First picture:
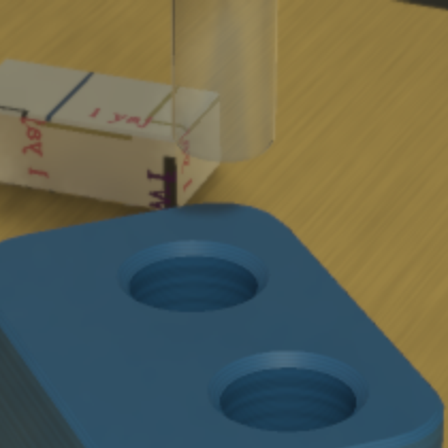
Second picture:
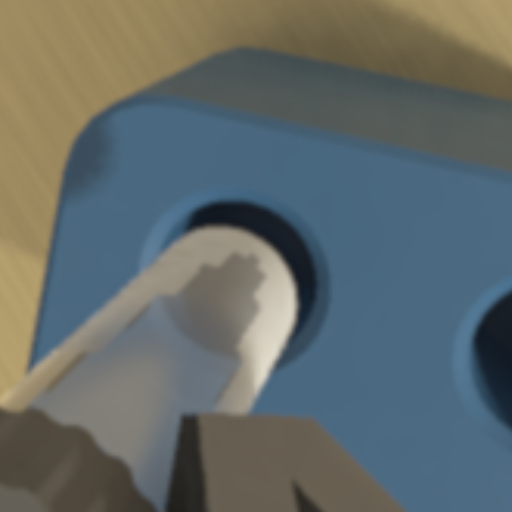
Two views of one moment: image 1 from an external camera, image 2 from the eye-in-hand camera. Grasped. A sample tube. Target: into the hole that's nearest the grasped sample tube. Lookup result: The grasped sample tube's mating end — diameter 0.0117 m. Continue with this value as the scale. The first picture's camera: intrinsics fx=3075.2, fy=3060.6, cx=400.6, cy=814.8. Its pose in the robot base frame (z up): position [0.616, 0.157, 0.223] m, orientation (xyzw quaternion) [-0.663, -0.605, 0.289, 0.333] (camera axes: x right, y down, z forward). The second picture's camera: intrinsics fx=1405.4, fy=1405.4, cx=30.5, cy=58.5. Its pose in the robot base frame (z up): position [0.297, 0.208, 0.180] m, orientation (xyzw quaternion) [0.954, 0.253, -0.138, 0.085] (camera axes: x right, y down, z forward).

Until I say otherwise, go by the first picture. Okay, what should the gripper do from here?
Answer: Shift the sample tube 3.8 mm left. Then guide it straight in.
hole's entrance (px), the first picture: (193, 275)
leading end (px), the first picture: (223, 142)
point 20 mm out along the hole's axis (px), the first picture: (189, 116)
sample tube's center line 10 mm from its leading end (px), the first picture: (224, 58)
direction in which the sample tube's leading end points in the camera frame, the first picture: [-0.04, 0.80, 0.60]
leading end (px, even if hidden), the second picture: (223, 297)
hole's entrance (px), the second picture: (233, 282)
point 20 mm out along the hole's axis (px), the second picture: (189, 344)
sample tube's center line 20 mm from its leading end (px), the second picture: (171, 365)
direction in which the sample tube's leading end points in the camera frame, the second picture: [0.31, -0.06, 0.95]
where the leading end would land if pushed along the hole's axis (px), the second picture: (256, 250)
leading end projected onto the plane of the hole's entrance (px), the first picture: (225, 275)
